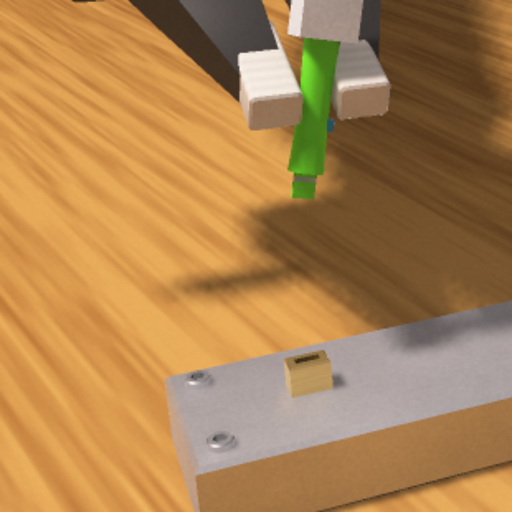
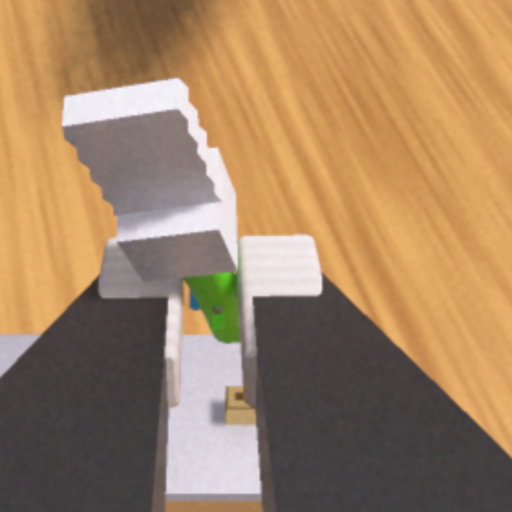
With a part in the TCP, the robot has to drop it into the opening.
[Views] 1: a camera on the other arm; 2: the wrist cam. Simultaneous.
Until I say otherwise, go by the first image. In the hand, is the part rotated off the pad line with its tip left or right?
Left
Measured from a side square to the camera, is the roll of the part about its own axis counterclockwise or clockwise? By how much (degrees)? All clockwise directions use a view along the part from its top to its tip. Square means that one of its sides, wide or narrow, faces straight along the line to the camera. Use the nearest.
Unclear from this view: somewhere between 3° counterclockwise and 37° counterclockwise. I'd look again from closer, or from another side.
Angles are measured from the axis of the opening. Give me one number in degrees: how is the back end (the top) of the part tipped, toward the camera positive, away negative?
-14°
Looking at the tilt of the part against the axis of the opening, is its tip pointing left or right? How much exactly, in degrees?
Left, 12°
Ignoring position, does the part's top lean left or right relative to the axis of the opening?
Right
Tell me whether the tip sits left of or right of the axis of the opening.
Right
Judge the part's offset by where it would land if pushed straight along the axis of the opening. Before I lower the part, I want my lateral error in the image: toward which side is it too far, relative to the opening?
The right.
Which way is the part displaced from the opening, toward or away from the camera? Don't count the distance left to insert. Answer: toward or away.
away
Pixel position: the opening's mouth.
(307, 358)
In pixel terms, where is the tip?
(302, 198)
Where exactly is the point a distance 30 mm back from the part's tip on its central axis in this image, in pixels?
(322, 34)
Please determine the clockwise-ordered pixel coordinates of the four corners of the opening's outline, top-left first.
(293, 359), (318, 354), (320, 358), (295, 363)
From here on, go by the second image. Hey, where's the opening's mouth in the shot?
(248, 396)
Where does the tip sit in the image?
(240, 335)
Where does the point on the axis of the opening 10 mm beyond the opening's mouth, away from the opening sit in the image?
(252, 364)
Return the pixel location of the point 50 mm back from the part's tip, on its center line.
(135, 131)
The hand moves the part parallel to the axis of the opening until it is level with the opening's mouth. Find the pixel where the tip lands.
(231, 433)
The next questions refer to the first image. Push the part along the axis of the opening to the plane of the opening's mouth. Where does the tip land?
(314, 337)
